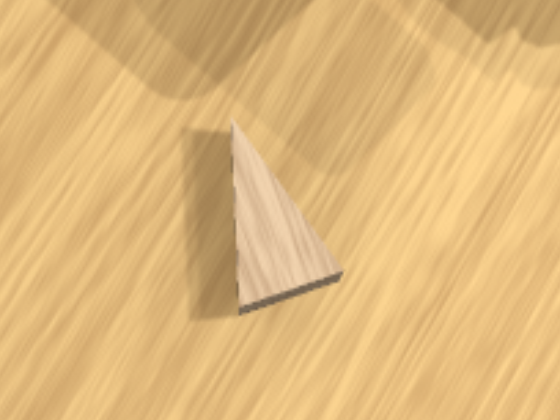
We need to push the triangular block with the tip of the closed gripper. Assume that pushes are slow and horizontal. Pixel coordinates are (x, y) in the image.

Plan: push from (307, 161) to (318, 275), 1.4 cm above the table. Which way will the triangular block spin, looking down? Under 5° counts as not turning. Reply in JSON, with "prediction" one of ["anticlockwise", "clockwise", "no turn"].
{"prediction": "clockwise"}
